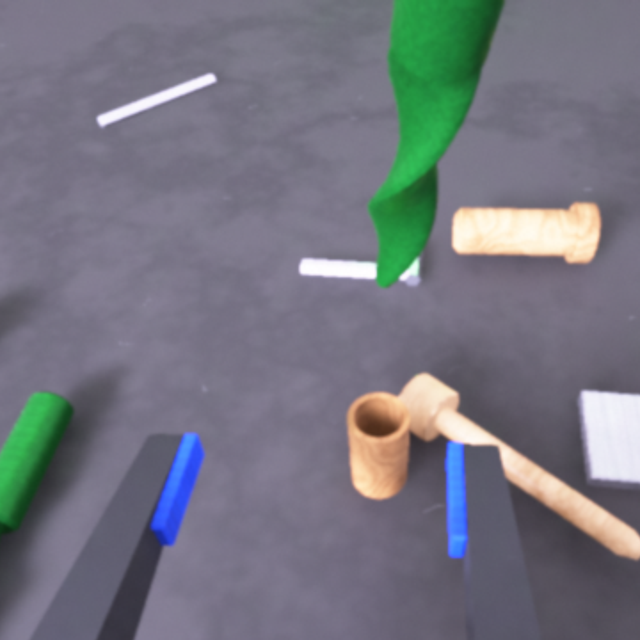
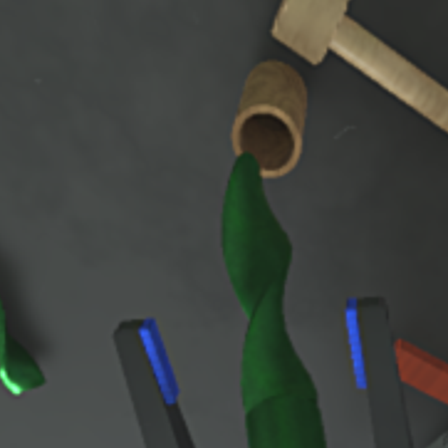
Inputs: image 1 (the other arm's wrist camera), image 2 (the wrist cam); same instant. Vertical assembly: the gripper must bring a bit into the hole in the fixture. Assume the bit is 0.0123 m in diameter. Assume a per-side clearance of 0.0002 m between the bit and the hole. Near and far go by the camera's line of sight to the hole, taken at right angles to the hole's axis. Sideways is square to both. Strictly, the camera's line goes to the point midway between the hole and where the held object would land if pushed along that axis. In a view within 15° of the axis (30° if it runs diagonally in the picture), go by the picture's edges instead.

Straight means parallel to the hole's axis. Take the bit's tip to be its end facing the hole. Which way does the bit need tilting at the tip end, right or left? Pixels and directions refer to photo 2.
Right

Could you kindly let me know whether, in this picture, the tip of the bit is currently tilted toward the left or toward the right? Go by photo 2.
The tip is tilted toward the left.

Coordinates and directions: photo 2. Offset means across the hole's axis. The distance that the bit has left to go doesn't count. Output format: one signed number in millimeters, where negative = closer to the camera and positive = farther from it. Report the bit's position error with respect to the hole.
-9.3

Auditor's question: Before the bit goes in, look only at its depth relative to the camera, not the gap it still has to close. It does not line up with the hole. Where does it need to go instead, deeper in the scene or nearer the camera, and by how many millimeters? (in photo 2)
Deeper in the scene, 9.3 mm

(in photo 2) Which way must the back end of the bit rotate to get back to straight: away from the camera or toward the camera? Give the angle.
Toward the camera, 15°

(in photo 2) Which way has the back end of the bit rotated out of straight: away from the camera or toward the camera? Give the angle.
Away from the camera, 15°

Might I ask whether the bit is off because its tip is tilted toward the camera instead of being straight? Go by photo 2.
Yes
